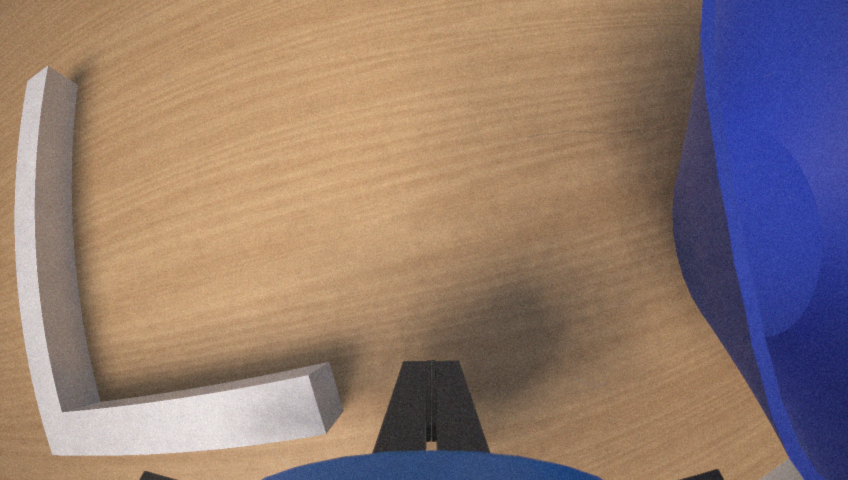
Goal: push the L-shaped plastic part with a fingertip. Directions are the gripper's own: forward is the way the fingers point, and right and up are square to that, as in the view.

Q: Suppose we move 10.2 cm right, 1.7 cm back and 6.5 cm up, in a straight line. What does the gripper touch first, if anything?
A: The bowl
